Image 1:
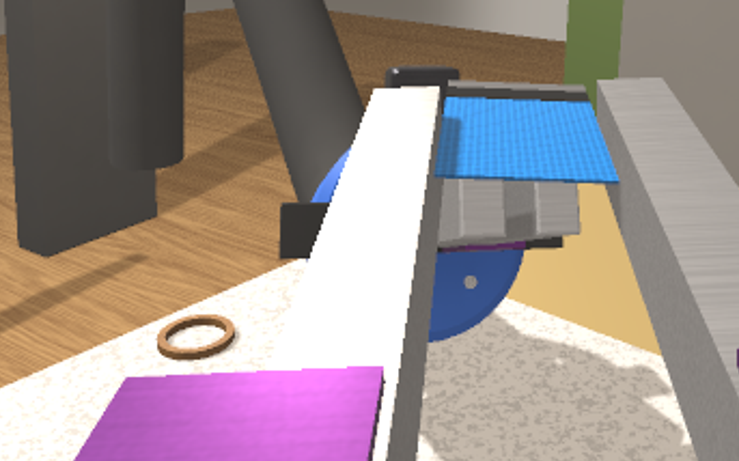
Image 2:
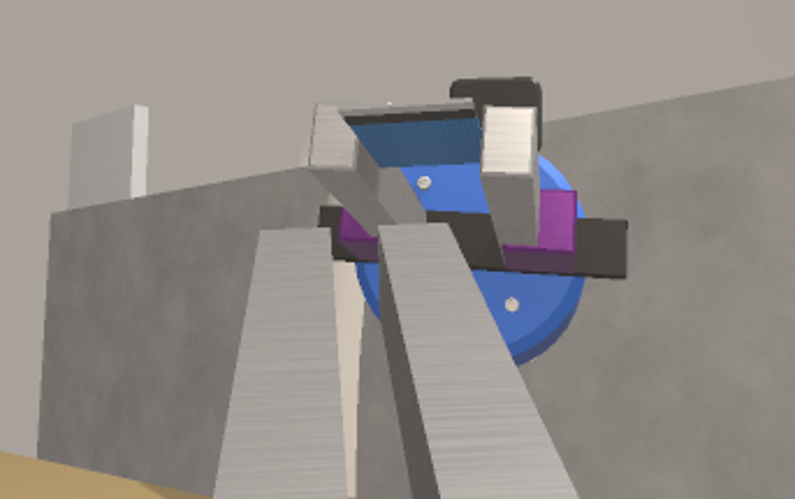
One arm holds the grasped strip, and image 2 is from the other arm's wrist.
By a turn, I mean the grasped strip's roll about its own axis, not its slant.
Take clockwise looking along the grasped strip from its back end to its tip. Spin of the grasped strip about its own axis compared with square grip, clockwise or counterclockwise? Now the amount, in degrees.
clockwise, 4.6°
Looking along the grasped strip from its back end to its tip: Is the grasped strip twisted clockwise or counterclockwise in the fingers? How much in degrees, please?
clockwise, 4.6°
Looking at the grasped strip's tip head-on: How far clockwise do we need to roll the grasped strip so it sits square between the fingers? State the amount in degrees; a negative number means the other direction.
4.6
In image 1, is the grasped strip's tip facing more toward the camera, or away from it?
away
